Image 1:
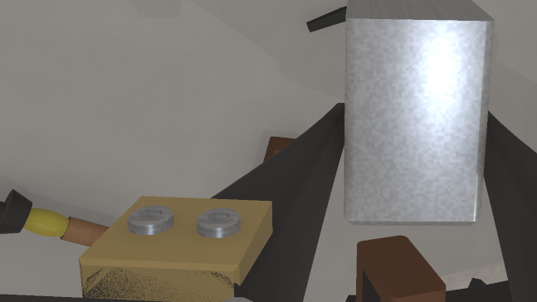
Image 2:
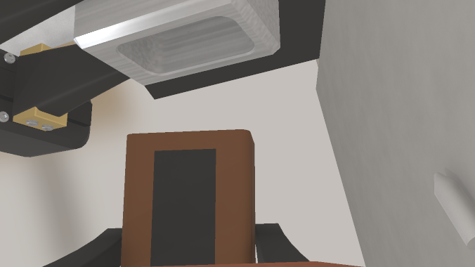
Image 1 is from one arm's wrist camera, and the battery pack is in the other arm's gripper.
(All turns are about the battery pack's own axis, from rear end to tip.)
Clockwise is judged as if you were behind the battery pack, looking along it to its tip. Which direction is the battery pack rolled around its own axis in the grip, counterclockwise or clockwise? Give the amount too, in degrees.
counterclockwise, 8 degrees

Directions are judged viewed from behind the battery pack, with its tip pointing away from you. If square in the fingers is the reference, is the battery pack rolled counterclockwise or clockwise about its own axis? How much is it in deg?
counterclockwise, 8 degrees
